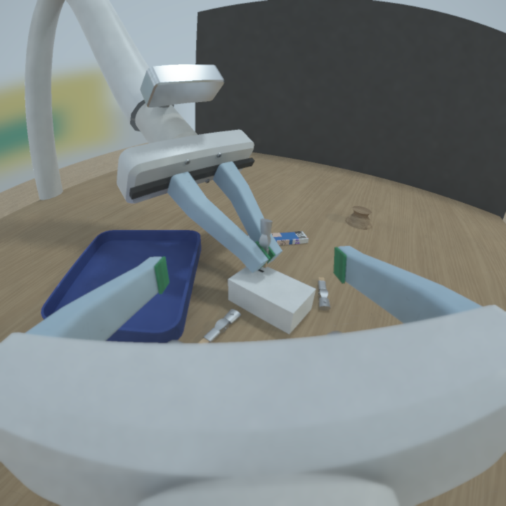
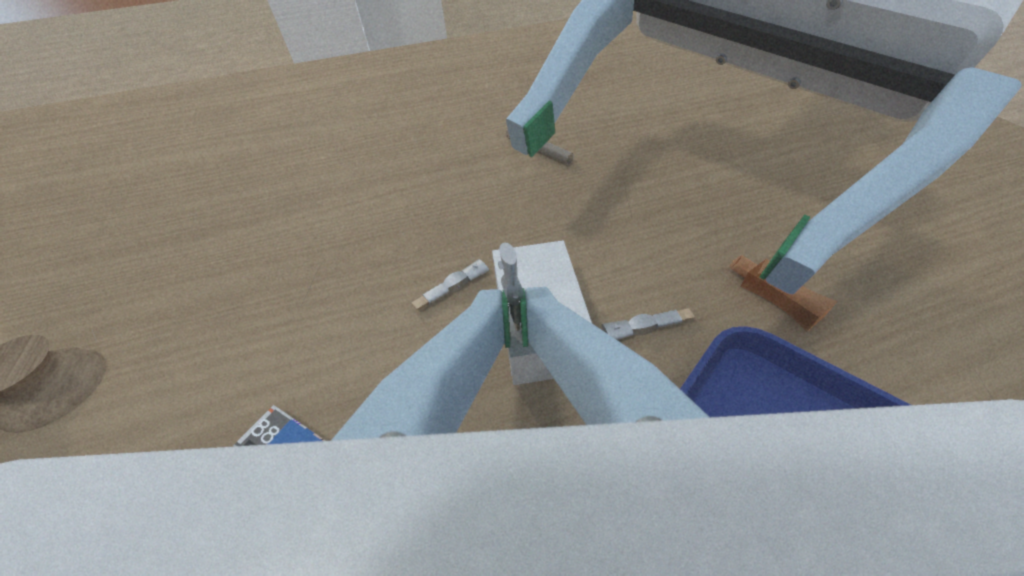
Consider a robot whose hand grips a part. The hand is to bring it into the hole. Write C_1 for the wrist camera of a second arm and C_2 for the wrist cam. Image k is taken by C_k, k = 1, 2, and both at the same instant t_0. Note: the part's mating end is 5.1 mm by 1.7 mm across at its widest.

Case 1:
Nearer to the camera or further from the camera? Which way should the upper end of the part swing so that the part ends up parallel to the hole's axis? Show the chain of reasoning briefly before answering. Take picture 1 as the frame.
If it were straight, the part would be seen about 55° from end-on
It's seen about 58° from end-on
Its upper end leans 58 - 55 = 3° further from the camera, so its tip points nearer to the camera
So: nearer
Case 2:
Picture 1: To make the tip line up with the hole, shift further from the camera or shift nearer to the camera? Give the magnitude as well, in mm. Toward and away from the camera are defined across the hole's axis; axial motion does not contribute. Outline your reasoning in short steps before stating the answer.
Picture 1: tip at [263, 266], hole at [260, 270]
Picture 2: tip at [517, 325], hole at [526, 327]
Let g be the gap along the axis, d the offset away from picture 1's camera, and s the offset to the right in picture 1
s ≈ 2.2 mm
In picture 1 it looks 3.2 mm out along the axis: 0.81 g + 0.58 d = 3.2
In picture 2 it looks 0.9 mm out along the axis: 0.58 g - 0.53 d + 0.61 s = 0.9
Solving: g = 1.9 mm, d = 2.9 mm
So: nearer, 2.9 mm
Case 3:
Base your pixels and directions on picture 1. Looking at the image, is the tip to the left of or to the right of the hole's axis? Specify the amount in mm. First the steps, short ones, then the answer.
Tip at [263, 266], hole at [260, 270]
Gap along the axis ≈ 1.9 mm
Pushed straight in, it lands at [263, 268]
Its miss has a component of 2.7 px to the right
Scale that way ≈ 1.24 px/mm
Offset = 2.7 / 1.24 = 2.2 mm
So: right, 2.2 mm
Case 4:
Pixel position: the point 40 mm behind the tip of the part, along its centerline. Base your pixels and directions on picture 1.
[266, 220]
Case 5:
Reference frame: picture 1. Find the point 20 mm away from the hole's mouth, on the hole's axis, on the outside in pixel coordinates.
[262, 249]
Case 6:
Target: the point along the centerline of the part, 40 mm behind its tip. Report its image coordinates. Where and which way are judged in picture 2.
[508, 254]
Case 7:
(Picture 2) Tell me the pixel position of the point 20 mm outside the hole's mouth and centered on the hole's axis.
[524, 294]
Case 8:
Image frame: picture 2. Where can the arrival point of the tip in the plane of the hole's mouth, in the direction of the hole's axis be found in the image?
[517, 328]
